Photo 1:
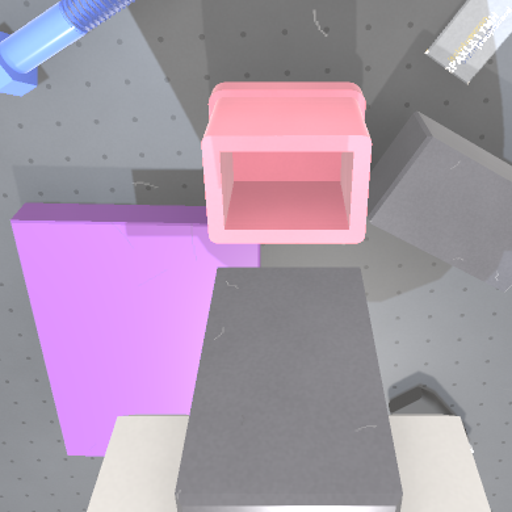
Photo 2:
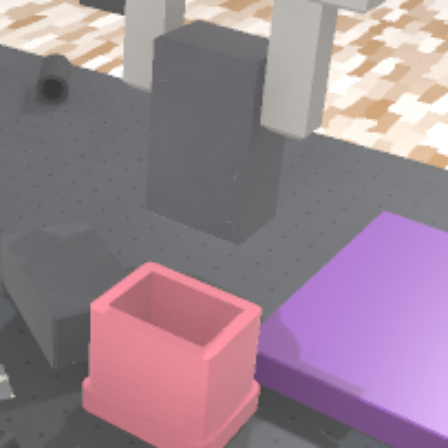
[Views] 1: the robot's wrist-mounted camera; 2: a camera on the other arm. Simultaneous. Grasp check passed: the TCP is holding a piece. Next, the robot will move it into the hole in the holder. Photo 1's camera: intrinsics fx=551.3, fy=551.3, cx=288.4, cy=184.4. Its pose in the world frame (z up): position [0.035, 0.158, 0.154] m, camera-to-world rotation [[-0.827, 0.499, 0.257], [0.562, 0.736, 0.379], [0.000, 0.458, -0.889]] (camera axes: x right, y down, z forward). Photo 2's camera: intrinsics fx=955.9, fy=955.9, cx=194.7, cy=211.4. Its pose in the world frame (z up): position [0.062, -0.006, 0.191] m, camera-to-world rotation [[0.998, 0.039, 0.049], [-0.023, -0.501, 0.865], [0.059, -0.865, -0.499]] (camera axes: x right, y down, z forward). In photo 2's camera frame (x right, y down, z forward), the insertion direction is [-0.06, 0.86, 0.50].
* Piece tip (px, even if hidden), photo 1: x=288, y=301
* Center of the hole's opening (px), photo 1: x=286, y=192
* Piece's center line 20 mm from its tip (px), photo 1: x=288, y=371
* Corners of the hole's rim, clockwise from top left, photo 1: x=219, y=151, x=353, y=151, x=349, y=229, x=224, y=229
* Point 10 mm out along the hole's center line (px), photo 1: x=286, y=212
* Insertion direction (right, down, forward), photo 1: [0.00, -0.46, 0.89]
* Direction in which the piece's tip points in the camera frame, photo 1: [0.00, -0.47, 0.88]
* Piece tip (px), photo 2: x=210, y=216
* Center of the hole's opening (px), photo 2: x=176, y=307
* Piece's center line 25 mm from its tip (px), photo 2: x=217, y=134
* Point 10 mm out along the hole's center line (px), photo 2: x=178, y=277
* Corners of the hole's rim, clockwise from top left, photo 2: x=107, y=304, x=152, y=271, x=244, y=309, x=203, y=347
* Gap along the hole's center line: 21.8 mm
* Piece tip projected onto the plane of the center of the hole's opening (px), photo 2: x=205, y=281
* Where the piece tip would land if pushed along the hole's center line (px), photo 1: x=288, y=246
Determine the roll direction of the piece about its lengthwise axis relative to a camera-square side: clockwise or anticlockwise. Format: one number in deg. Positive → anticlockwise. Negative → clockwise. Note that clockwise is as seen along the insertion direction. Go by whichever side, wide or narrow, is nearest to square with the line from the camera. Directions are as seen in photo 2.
-29.6
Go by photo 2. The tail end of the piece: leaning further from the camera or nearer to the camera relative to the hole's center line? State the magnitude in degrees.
0.9° further
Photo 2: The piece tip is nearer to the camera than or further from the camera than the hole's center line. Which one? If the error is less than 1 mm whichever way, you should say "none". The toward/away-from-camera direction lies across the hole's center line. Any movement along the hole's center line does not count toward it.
Further
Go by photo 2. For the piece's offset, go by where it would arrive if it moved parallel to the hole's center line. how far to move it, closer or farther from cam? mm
closer, 13.7 mm
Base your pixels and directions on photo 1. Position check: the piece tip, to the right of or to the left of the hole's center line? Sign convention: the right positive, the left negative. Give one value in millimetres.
0.5
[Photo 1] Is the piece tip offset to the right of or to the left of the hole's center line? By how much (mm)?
0.5 mm right
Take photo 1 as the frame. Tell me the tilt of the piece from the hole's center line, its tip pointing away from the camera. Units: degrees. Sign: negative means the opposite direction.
-1.0
